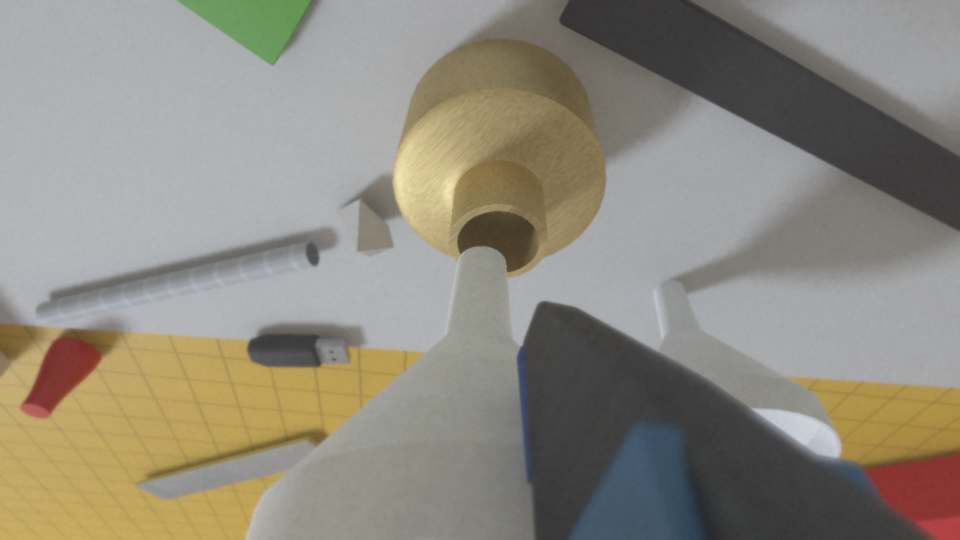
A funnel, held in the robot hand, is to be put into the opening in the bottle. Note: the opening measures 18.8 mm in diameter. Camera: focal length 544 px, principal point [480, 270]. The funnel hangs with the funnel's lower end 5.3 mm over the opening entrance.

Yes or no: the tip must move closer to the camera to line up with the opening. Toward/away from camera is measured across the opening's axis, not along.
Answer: Yes
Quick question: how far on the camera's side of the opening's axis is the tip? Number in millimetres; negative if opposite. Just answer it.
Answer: -2
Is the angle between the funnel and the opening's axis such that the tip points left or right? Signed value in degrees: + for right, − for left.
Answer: 0
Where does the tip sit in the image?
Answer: [481, 264]
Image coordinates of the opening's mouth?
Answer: [498, 243]
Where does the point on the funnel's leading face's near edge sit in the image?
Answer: [481, 246]
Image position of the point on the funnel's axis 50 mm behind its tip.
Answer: [473, 482]
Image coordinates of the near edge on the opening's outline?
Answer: [499, 211]
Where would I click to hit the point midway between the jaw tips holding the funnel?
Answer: [479, 498]
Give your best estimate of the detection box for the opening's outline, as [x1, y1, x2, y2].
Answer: [457, 211, 539, 273]
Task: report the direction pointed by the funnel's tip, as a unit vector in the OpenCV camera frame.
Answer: [0.03, -0.69, 0.72]
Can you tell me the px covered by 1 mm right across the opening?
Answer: 4.4
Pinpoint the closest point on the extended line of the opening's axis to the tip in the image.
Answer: [498, 259]
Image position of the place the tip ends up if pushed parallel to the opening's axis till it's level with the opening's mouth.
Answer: [482, 248]
